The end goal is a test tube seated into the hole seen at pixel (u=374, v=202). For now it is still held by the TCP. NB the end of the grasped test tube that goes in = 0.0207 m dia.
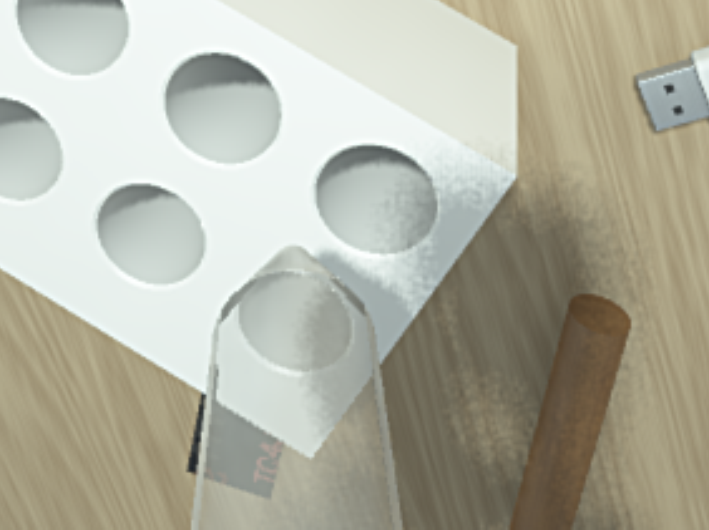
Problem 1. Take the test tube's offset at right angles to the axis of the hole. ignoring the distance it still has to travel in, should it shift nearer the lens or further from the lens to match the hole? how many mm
further from the lens, 6.8 mm
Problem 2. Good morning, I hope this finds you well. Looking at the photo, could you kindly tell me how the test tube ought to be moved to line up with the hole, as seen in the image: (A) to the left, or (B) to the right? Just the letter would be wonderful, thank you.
B
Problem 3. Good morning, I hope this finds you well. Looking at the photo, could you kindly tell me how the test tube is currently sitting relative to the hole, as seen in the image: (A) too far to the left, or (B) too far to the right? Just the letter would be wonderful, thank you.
A
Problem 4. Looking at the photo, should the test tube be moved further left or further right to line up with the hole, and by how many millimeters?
Further right, 9.7 mm
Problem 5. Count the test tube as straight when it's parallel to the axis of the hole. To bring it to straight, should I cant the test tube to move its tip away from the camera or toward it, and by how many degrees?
Tip toward the camera, 6°
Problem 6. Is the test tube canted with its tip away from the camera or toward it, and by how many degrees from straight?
Tip away from the camera, 6°
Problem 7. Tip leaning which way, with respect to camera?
Away from the camera.
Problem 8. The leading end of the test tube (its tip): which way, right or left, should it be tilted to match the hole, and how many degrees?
Right, 12°
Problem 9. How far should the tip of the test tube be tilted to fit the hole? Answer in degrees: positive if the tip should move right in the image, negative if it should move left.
+12°
